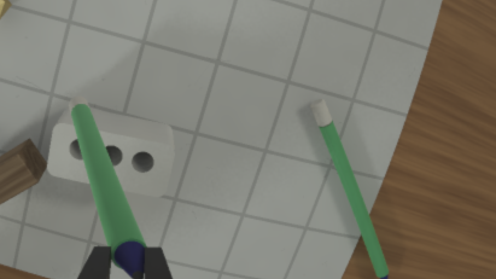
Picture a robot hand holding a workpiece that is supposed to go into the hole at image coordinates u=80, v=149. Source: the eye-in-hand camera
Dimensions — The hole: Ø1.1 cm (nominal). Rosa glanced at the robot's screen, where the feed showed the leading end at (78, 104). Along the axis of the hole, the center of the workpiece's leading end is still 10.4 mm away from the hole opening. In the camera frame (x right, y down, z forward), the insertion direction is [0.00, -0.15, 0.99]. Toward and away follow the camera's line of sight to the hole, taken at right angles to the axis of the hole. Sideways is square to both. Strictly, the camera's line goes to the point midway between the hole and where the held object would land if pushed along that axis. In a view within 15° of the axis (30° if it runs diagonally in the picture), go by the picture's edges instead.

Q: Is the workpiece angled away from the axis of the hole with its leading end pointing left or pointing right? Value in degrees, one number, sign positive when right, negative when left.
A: -12
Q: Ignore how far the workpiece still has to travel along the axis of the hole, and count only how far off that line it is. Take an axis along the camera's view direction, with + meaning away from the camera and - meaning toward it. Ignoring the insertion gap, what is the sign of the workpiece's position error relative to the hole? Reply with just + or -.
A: -
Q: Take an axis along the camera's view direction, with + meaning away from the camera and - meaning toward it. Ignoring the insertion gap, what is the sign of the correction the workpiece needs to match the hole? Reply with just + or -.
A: +
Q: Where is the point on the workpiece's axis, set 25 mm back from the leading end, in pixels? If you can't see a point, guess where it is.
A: (83, 120)
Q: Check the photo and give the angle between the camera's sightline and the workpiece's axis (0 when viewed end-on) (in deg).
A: 16
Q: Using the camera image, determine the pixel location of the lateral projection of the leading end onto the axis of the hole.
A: (77, 156)
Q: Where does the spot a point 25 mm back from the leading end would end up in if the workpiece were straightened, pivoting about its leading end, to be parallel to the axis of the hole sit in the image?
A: (69, 119)
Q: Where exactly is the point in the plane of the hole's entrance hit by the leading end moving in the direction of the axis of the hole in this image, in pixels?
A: (81, 99)
